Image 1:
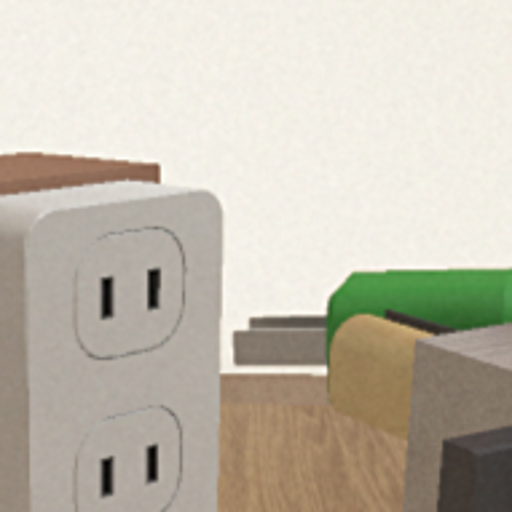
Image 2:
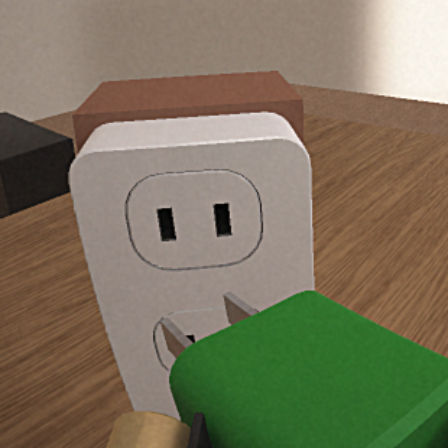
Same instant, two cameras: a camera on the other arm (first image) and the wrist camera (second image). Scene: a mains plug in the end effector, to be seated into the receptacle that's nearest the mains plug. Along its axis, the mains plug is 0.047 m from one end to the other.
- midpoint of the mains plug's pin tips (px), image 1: [241, 340]
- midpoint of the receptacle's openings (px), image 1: [131, 293]
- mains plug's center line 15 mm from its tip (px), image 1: [324, 339]
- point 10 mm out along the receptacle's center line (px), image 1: [168, 300]
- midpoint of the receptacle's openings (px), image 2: [194, 222]
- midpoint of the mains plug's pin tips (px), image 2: [198, 319]
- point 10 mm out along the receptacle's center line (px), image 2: [195, 244]
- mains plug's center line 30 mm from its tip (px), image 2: [309, 411]
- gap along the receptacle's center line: 28.6 mm
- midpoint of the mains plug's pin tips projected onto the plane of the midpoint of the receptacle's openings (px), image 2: [194, 241]
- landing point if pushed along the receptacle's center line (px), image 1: [129, 317]
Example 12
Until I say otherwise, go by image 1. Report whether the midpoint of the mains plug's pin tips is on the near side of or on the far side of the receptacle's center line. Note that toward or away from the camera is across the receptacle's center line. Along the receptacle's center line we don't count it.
far side
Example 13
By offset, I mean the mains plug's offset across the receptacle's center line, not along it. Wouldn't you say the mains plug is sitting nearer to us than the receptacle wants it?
No
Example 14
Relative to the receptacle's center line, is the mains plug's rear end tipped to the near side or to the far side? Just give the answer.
far side
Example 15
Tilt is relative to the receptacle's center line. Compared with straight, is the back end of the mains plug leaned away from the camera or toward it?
Away from the camera
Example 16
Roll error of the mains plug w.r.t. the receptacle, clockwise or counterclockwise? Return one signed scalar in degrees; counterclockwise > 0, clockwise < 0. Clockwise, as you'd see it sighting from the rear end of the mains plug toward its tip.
1
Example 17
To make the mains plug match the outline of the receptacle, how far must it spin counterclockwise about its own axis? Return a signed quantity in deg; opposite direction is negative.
-1
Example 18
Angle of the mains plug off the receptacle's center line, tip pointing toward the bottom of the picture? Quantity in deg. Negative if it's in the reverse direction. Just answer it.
11
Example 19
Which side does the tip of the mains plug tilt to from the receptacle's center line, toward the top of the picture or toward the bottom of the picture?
down
